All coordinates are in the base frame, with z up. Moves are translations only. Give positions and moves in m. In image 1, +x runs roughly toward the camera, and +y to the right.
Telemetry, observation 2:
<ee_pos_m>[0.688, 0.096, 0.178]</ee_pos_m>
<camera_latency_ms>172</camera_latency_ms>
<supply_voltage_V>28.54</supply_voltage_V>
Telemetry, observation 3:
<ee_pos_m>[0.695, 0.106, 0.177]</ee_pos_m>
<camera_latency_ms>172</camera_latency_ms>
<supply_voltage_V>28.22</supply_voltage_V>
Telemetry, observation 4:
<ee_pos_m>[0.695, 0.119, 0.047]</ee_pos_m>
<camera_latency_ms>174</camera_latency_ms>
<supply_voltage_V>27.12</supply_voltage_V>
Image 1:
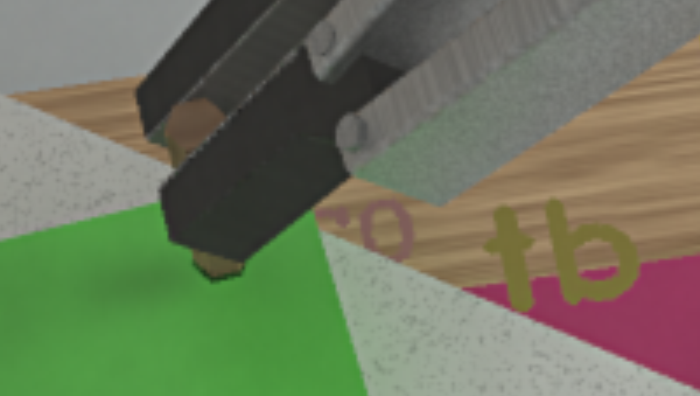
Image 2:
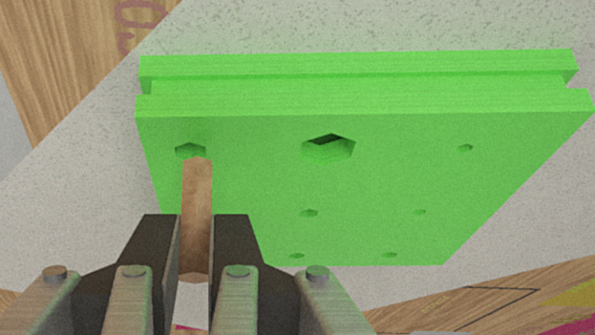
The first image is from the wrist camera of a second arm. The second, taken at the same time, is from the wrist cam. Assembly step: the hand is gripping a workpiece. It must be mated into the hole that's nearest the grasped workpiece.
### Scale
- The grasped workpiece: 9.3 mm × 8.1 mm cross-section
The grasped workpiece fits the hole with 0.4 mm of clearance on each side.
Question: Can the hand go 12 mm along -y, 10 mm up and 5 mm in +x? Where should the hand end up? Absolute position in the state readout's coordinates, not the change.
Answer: [0.700, 0.107, 0.057]

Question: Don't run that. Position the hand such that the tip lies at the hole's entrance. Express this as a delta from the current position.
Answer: [-0.002, -0.001, -0.004]
